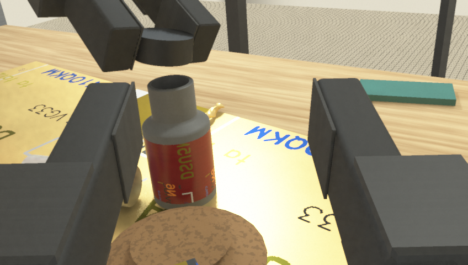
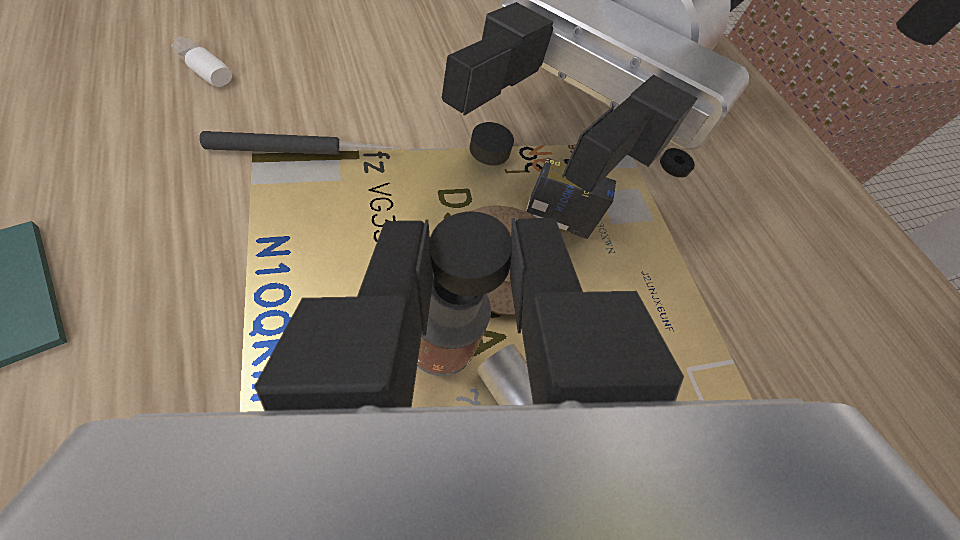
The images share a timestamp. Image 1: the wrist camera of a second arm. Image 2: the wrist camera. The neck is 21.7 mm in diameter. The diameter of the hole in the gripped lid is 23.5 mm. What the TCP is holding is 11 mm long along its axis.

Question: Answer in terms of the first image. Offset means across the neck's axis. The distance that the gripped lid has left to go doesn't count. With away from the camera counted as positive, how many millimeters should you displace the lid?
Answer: 2.6 mm
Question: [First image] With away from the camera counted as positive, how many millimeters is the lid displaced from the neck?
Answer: -2.6 mm
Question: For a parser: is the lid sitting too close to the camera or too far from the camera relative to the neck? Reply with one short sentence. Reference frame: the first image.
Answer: It is too close to the camera.
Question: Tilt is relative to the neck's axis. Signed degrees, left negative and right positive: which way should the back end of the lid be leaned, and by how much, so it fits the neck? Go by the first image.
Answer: -10°
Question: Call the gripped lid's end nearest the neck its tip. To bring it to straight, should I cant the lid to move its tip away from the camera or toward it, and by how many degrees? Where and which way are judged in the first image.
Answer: Tip away from the camera, 2°
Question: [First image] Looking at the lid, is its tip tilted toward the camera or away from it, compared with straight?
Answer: toward
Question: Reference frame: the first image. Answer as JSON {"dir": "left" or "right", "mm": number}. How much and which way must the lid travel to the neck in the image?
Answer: {"dir": "right", "mm": 2.0}
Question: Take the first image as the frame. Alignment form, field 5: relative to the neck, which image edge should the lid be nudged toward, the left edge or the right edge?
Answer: Right edge
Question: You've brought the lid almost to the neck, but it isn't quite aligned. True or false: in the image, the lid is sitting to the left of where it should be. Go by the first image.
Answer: True
